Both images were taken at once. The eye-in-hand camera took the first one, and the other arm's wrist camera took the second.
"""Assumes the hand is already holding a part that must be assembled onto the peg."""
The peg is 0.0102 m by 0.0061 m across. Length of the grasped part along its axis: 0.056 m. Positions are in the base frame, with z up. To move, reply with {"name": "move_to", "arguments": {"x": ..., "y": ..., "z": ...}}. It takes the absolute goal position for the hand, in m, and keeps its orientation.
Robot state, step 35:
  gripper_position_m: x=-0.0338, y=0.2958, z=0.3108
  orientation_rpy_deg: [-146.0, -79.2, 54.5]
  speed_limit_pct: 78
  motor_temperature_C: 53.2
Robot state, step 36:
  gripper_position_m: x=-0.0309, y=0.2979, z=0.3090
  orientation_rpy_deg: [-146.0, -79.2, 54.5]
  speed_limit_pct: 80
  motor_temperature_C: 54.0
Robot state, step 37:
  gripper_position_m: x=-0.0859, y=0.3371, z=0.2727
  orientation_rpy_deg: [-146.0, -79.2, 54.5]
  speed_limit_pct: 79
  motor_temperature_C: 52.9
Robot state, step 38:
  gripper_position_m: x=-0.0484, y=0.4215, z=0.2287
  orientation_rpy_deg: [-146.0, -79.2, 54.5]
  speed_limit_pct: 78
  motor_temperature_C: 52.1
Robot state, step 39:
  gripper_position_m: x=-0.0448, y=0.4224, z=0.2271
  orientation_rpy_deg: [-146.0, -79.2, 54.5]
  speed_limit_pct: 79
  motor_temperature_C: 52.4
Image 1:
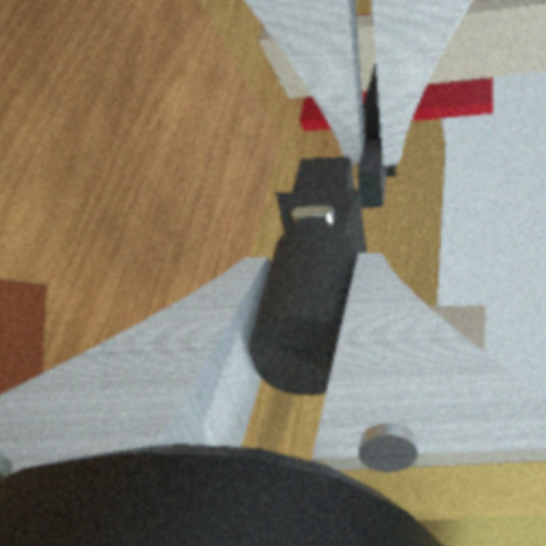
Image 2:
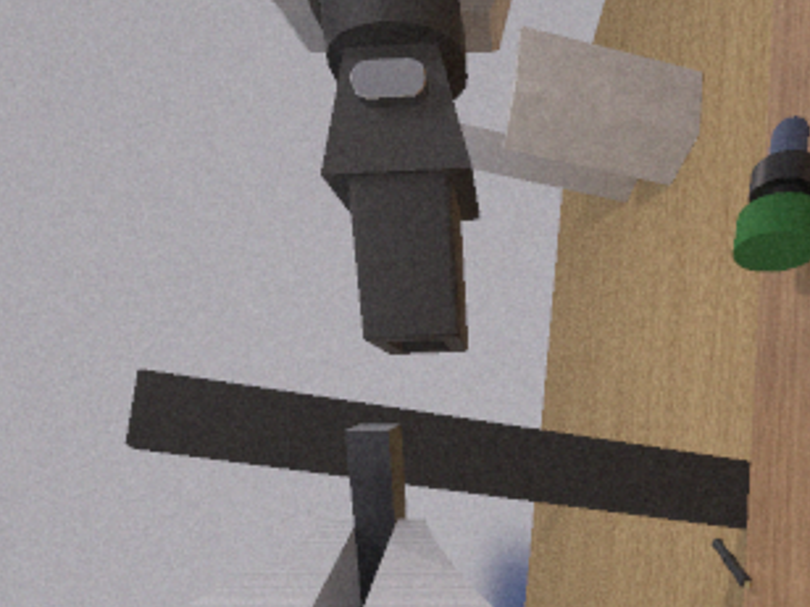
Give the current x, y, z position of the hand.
x=-0.0448, y=0.4224, z=0.2271
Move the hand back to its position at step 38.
{"name": "move_to", "arguments": {"x": -0.0484, "y": 0.4215, "z": 0.2287}}
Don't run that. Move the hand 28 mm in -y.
{"name": "move_to", "arguments": {"x": -0.0448, "y": 0.3944, "z": 0.2271}}
